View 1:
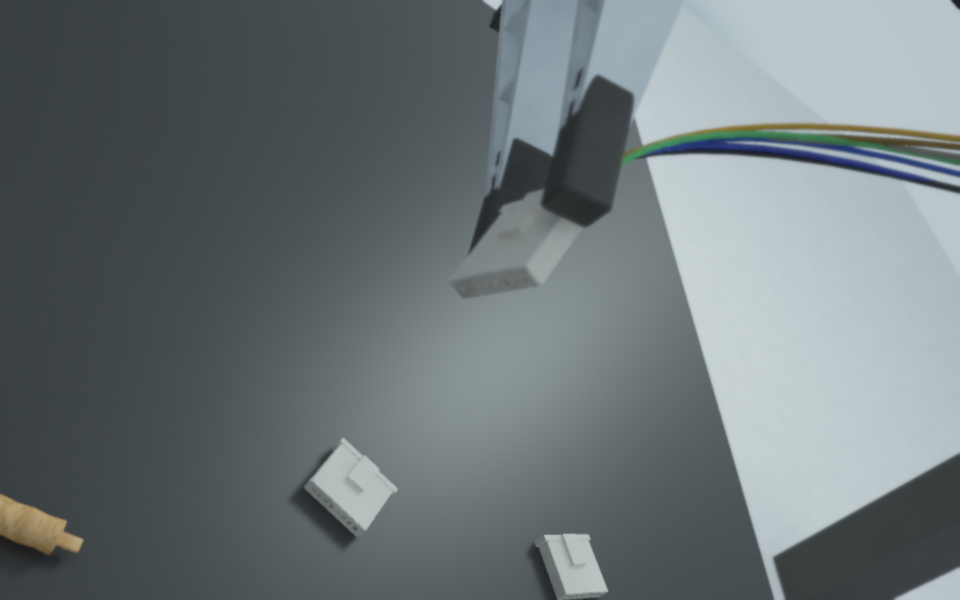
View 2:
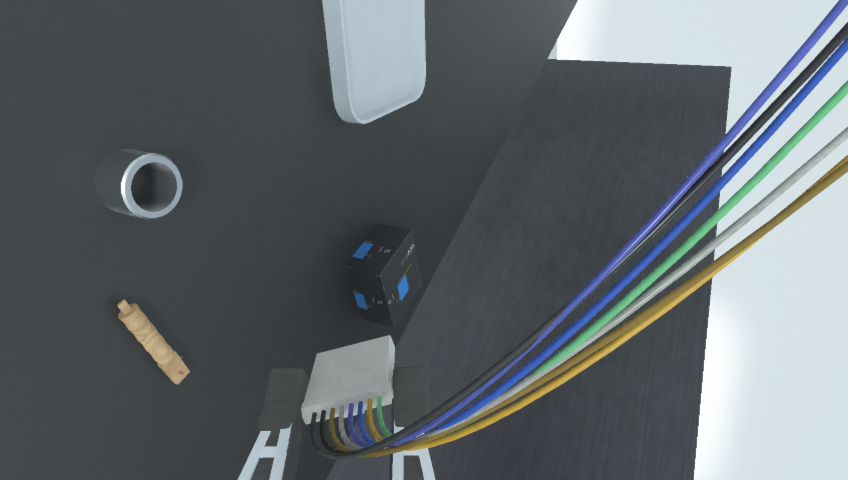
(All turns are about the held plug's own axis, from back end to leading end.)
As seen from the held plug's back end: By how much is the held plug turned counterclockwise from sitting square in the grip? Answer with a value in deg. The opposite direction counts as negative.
16.3

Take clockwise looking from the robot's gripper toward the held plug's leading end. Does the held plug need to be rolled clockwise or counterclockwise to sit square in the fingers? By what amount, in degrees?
16.3 degrees clockwise

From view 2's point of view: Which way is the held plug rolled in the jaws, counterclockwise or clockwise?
Counterclockwise

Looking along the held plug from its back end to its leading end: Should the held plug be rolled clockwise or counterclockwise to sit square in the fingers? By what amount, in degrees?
16.3 degrees clockwise
